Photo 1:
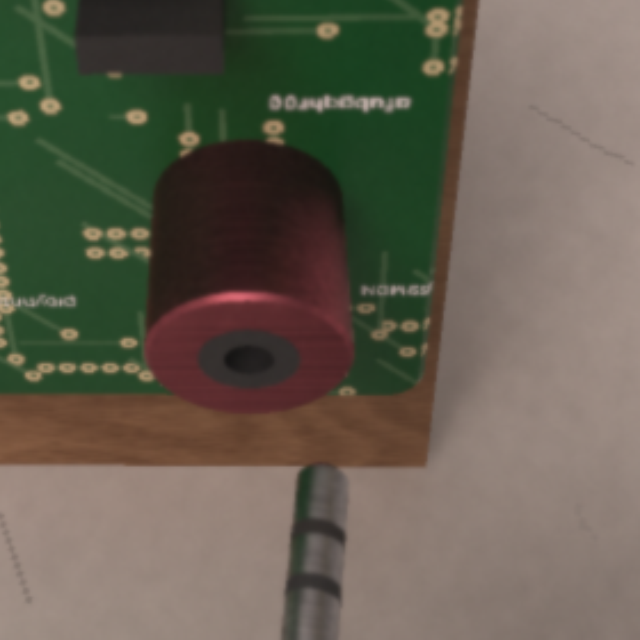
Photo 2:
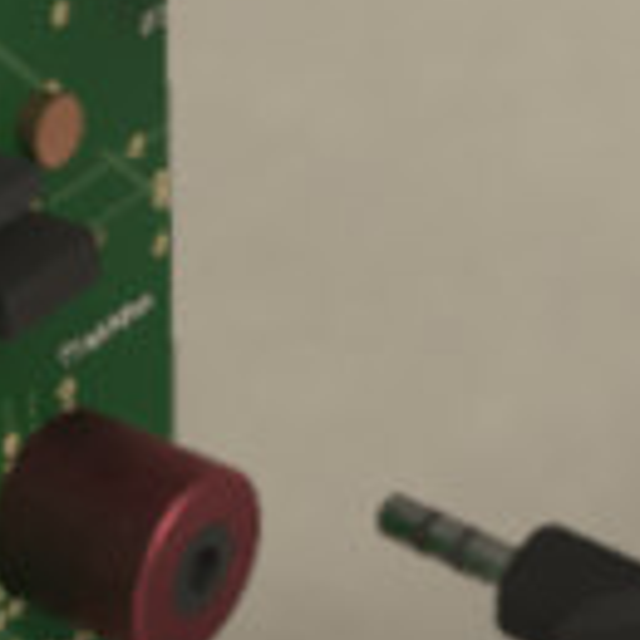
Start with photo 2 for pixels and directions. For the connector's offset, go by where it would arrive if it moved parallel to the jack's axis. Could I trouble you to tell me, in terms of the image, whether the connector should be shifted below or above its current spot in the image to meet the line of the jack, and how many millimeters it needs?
Below, 9.5 mm

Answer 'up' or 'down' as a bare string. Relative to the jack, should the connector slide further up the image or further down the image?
down

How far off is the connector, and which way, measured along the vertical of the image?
9.5 mm toward the top

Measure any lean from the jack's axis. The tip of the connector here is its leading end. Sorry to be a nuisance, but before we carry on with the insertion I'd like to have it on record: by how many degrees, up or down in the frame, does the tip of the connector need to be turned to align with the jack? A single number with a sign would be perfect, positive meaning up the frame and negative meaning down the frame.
-3°

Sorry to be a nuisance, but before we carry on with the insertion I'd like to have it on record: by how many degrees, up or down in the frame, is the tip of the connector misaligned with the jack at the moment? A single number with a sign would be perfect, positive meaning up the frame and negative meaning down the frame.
+3°

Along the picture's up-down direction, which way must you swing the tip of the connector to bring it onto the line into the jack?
Downward

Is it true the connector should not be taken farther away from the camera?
No

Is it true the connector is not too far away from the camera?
Yes

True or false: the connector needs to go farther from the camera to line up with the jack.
True

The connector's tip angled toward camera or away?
away
